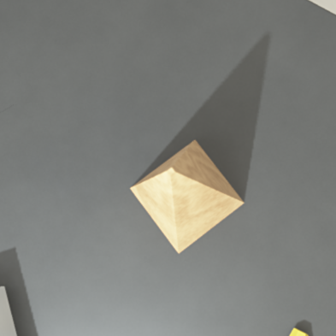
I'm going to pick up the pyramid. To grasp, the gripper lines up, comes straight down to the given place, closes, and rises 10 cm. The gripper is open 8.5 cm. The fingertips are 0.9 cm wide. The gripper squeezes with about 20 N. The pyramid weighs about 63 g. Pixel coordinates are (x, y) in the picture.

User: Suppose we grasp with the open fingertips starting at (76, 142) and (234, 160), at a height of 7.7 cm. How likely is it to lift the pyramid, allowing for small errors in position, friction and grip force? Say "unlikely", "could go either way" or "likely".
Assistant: unlikely
